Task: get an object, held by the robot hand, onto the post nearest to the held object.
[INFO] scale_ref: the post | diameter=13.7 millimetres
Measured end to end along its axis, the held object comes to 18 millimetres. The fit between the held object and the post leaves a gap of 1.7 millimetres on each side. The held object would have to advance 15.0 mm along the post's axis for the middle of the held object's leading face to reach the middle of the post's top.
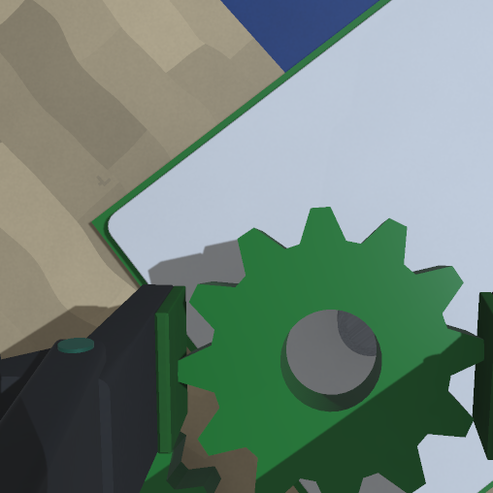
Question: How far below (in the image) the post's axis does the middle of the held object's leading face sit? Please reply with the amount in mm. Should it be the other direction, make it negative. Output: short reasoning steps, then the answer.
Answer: Leading end at [331, 349], post at [370, 324]
Gap along the axis ≈ 15.0 mm
Pushed straight on, it lands at [331, 341]
Its miss has a component of 17.6 px down in the image
Scale that way ≈ 4.85 px/mm
Offset = 17.6 / 4.85 = 3.6 mm
=> +3.6

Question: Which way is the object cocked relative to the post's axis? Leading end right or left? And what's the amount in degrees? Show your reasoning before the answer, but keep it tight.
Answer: Leading end at [331, 349]
10 mm back along its center line: [331, 355]
If it were straight, that would be at [331, 355]
The difference has a component of 0.0 px right
At about 5.62 px/mm, that's 0.0 / 5.62 = 0.0 mm
Its tail end leans asin(0.0 / 10) = 0° that way
=> 0°
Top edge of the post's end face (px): [370, 300]
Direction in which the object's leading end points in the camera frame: [0.00, 0.04, 1.00]
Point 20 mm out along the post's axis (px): [375, 332]
